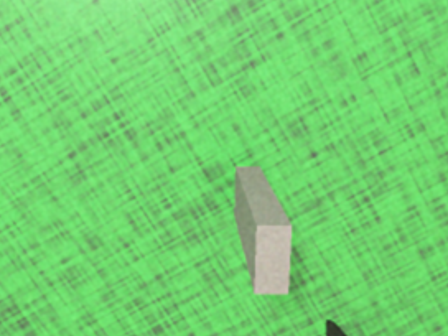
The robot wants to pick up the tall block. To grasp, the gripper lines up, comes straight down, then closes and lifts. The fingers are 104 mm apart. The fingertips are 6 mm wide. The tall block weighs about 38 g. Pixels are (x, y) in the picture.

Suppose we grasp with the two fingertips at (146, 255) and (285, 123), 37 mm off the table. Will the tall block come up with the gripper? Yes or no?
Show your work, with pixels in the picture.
Way in: clear.
Between the pads: nothing. They close 6 mm to the side of it.
Answer: No
